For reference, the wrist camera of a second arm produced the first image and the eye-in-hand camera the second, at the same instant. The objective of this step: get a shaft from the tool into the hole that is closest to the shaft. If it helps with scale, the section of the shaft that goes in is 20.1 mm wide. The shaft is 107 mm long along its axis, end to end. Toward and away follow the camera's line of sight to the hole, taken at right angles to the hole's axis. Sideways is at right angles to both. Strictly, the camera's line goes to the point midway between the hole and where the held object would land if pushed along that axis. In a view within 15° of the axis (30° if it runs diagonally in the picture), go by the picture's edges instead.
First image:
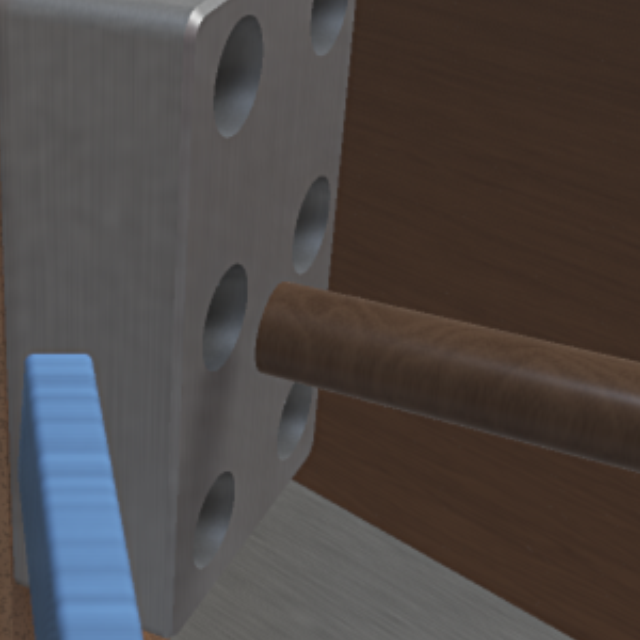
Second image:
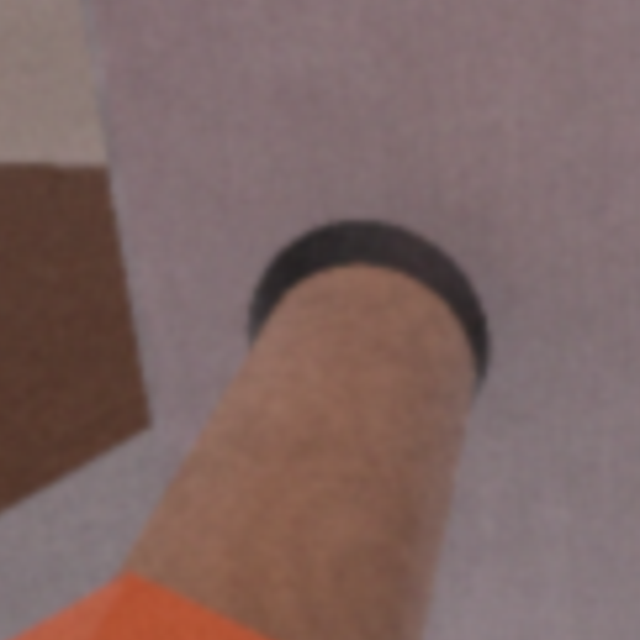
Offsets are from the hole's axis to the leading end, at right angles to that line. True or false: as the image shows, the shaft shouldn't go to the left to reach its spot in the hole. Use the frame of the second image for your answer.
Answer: False

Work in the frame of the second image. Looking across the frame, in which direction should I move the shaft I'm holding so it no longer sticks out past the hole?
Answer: To the left.
